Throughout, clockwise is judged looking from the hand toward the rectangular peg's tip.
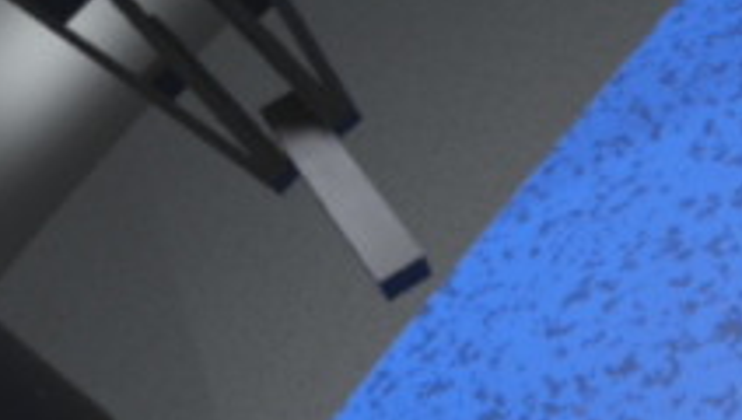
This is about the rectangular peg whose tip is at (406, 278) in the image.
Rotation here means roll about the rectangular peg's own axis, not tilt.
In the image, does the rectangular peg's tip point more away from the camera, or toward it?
toward
